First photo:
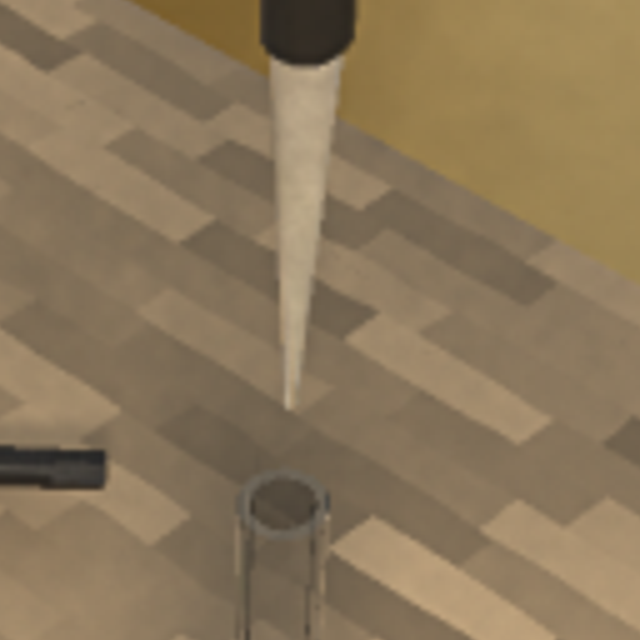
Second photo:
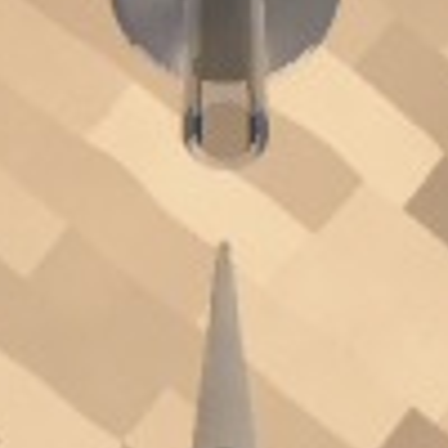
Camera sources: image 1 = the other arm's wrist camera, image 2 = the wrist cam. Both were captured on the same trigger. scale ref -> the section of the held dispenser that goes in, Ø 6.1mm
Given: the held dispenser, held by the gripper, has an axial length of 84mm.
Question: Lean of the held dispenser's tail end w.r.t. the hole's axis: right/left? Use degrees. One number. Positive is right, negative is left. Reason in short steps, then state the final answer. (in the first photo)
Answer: Tip at (290, 404)
30 mm back along its center line: (300, 175)
If it were straight, that would be at (300, 175)
The difference has a component of 0.0 px right
At about 11.75 px/mm, that's 0.0 / 11.75 = 0.0 mm
Its tail end leans asin(0.0 / 30) = 0° that way
So: 0
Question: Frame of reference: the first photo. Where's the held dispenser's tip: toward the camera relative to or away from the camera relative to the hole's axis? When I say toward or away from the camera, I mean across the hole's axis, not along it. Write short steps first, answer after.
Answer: The first photo: tip at (290, 404), hole at (283, 504)
The second photo: tip at (223, 246), hole at (225, 130)
Let g be the gap along the axis, d the offset away from the first photo's camera, and s the offset to the right in the first photo
s ≈ 0.2 mm
In the first photo it looks 9.6 mm out along the axis: 0.63 g + 0.78 d = 9.6
In the second photo it looks 11.5 mm out along the axis: 0.39 g - 0.92 d + 0.09 s = 11.5
Solving: g = 20.1 mm, d = -3.9 mm
So: Toward
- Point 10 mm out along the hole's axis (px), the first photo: (285, 441)
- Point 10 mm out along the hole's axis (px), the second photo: (225, 168)
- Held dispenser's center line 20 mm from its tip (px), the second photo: (223, 341)
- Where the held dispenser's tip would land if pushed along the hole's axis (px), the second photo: (223, 164)
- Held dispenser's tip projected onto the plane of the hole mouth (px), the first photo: (284, 533)
